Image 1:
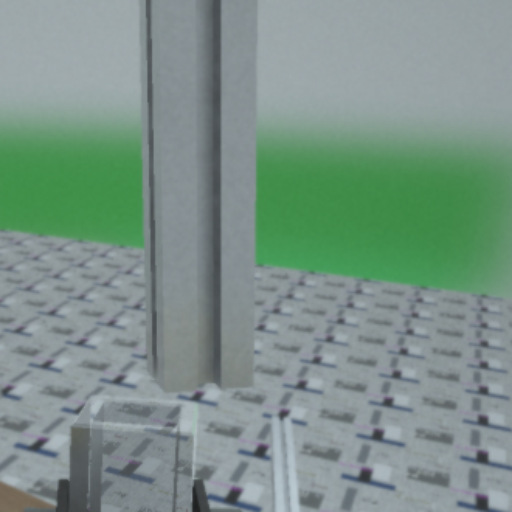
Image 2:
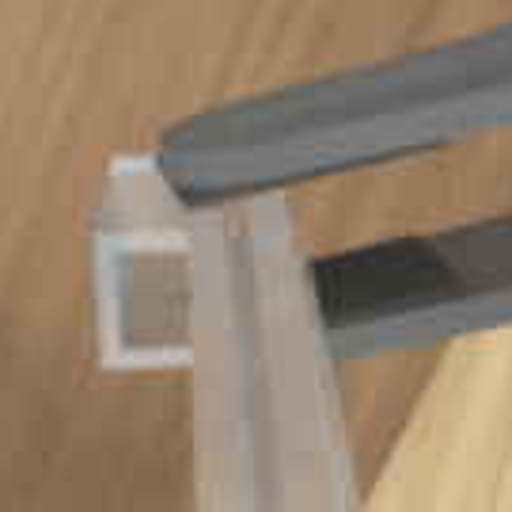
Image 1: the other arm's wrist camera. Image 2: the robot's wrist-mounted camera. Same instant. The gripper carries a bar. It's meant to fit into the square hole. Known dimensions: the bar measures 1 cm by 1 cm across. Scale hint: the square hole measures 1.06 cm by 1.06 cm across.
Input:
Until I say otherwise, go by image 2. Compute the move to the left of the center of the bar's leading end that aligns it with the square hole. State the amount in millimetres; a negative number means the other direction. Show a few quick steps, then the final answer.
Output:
Tip at (249, 249), square hole at (168, 301)
Gap along the axis ≈ 7.0 mm
Pushed straight in, it lands at (249, 229)
Its miss has a component of 76.8 px to the right
Scale that way ≈ 9.58 px/mm
Offset = 76.8 / 9.58 = 8.0 mm
Answer: 8.0
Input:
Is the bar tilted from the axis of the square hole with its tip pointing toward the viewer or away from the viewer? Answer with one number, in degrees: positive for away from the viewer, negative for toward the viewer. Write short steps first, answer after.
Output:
Tip at (249, 249)
50 mm back along its center line: (277, 478)
If it were straight, that would be at (251, 444)
The difference has a component of 33.1 px away from the viewer
At about 12.25 px/mm, that's 33.1 / 12.25 = 2.7 mm
Its back end leans asin(2.7 / 50) = 3° that way, so its tip points toward the viewer
Answer: -3
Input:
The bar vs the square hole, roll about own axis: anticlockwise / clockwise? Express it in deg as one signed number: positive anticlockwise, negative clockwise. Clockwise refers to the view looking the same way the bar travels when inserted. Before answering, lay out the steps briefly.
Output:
Across its tip, its midline runs from (202, 265) to (297, 233)
Matched to the square hole, that would run from (199, 251) to (299, 247)
So it's rolled about 17° anticlockwise
Answer: 17
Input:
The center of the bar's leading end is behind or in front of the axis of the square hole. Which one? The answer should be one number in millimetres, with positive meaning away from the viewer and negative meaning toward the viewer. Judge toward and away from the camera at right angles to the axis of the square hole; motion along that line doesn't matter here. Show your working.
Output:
Image 2: tip at (249, 249), square hole at (168, 301)
Image 1: tip at (197, 378), square hole at (138, 412)
Let g be the gap along the axis, d the offset away from image 2's camera, and s the offset to the right in image 2
s ≈ 8.0 mm
In image 2 it looks -6.1 mm out along the axis: 0.32 g + 0.95 d - 0.06 s = -6.1
In image 1 it looks 4.2 mm out along the axis: 0.96 g + 0.05 d - 0.27 s = 4.2
Solving: g = 7.1 mm, d = -8.3 mm
Answer: -8.3
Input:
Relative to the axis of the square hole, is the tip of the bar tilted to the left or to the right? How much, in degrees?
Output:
Left, 2°
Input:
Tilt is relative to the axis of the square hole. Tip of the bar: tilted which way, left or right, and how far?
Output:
2° to the left
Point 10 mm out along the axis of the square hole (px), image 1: (141, 336)
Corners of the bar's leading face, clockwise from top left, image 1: (146, 371), (226, 365), (253, 387), (164, 393)
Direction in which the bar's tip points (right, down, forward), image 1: [0.04, 0.98, 0.21]
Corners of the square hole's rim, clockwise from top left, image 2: (115, 254), (216, 251), (220, 347), (120, 350)
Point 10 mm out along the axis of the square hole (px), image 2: (164, 333)
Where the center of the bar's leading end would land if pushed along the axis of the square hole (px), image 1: (194, 436)
